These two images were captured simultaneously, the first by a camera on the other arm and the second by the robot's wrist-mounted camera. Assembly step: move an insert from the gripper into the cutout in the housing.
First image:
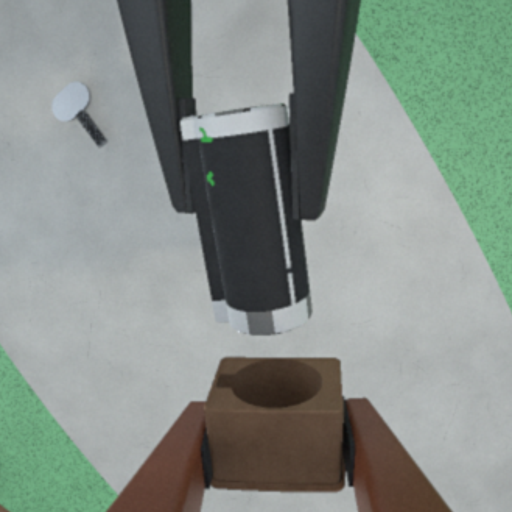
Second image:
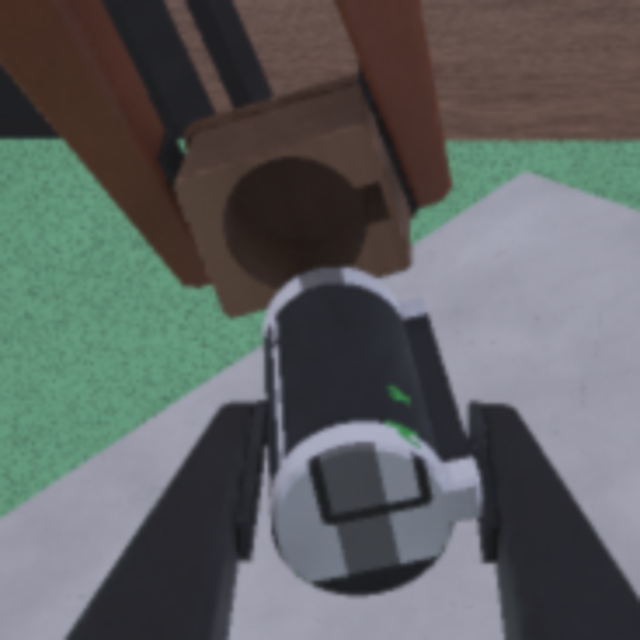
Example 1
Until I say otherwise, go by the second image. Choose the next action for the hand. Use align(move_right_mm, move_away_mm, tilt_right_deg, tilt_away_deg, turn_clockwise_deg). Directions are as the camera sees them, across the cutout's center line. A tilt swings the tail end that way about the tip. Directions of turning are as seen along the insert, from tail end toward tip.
align(-7.9, -12.7, -5, 2, -6)
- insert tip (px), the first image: (271, 317)
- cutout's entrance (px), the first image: (276, 381)
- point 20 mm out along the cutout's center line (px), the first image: (273, 310)
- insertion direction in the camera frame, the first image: [0.04, 0.95, 0.31]
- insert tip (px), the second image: (333, 331)
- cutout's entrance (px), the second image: (294, 226)
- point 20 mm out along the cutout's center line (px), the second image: (287, 276)
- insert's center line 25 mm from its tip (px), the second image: (345, 405)
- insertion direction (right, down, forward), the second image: [0.01, -0.50, 0.87]
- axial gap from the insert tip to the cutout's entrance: 11 mm
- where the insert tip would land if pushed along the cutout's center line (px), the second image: (335, 301)
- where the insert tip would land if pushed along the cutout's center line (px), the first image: (272, 353)
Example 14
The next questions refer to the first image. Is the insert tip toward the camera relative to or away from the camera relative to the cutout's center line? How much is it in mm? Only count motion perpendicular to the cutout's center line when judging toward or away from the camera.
15 mm away
